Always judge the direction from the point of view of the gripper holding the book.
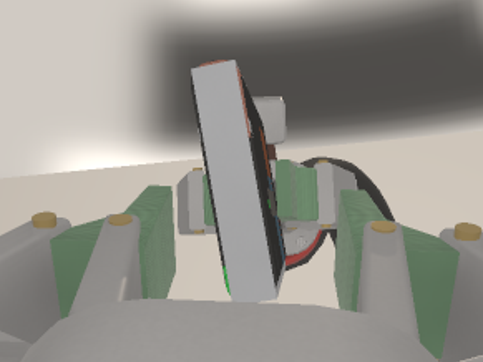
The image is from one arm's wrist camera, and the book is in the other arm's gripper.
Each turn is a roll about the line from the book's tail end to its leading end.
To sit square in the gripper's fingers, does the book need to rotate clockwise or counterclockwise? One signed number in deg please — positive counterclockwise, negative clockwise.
7.3
